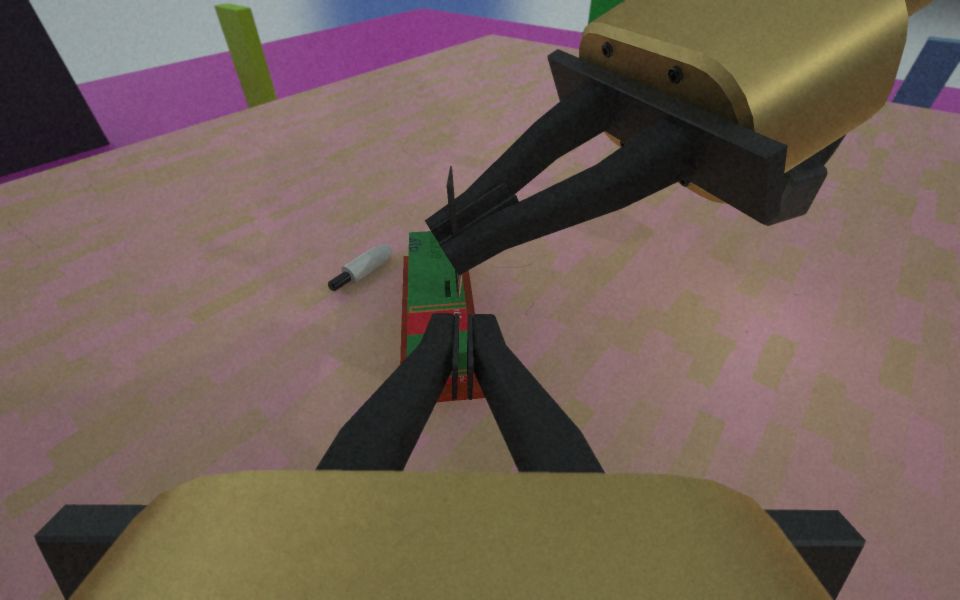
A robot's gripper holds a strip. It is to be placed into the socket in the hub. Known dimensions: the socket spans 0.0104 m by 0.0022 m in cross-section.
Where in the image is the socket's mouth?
(447, 288)
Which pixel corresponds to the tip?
(459, 288)
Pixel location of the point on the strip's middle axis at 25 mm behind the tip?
(455, 245)
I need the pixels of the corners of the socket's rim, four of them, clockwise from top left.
(444, 280), (449, 280), (451, 296), (445, 296)
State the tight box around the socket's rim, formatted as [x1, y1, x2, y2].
[444, 280, 451, 296]
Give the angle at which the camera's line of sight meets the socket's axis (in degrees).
50
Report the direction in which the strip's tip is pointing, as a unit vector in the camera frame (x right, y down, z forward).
[0.03, 0.59, 0.81]
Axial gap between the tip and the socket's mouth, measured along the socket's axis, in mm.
4 mm
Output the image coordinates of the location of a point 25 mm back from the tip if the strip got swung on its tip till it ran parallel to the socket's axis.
(457, 235)
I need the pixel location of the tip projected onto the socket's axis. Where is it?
(447, 280)
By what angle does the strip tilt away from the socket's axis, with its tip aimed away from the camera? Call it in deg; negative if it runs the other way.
+12
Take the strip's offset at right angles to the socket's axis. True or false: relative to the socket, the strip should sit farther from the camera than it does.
True
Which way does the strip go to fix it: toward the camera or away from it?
Away from the camera, 5 mm.
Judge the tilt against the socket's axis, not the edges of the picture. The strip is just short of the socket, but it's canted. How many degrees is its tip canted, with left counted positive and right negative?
-2°
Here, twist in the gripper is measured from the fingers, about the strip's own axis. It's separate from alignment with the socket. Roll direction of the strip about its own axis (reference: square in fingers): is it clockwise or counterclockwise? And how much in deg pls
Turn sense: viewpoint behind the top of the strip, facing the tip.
28° clockwise
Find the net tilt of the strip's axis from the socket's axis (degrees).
12
